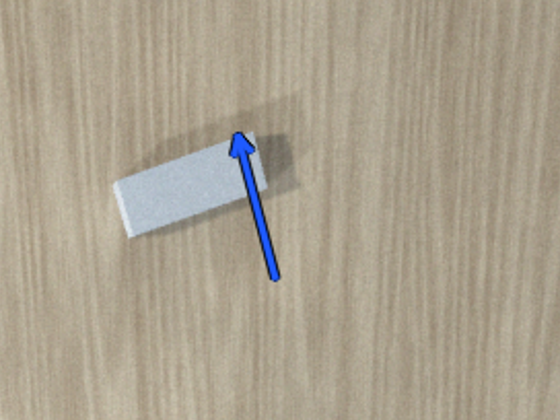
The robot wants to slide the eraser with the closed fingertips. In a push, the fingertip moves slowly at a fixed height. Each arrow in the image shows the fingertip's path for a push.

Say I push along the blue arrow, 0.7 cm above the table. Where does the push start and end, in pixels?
From (275, 277) to (238, 136)

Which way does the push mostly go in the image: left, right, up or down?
up

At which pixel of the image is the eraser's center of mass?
(188, 186)

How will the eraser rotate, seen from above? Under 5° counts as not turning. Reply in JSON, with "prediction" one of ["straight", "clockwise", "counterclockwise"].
{"prediction": "counterclockwise"}
